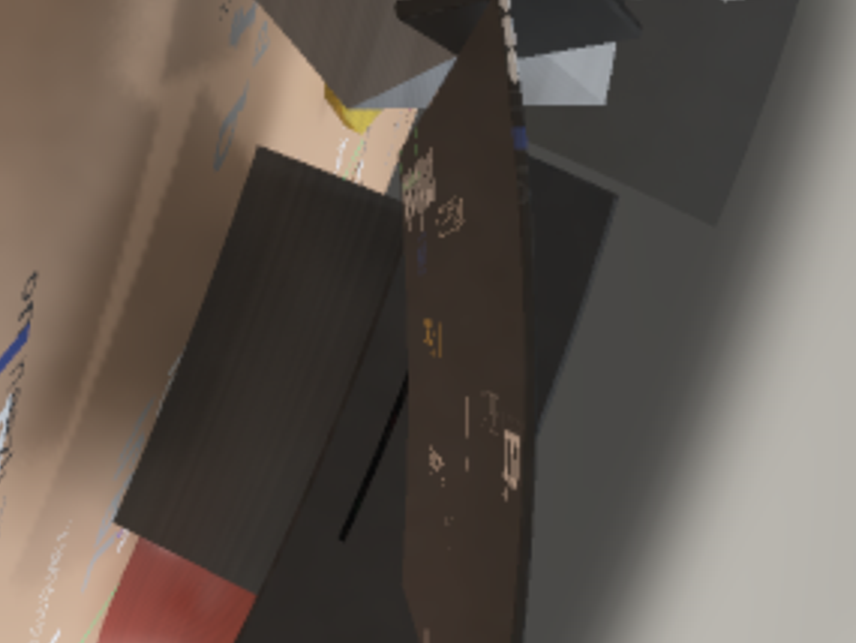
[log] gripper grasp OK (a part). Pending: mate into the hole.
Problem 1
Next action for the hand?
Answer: Swing the part's rear end 3.3° left and 4.7° toward the top of the picture, pivoting on its tip. Roll it 23.3° clockwise, as seen from its rear end. Move the part 1.3 mm right and 1.8 mm toward the top of the picture. Then guide it straight in.
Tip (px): [411, 370]
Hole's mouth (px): [415, 360]
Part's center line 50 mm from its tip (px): [459, 399]
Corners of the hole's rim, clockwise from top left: [472, 182], [479, 185], [347, 535], [340, 532]
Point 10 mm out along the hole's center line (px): [418, 357]
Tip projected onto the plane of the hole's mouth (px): [407, 373]
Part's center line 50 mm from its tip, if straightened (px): [429, 352]
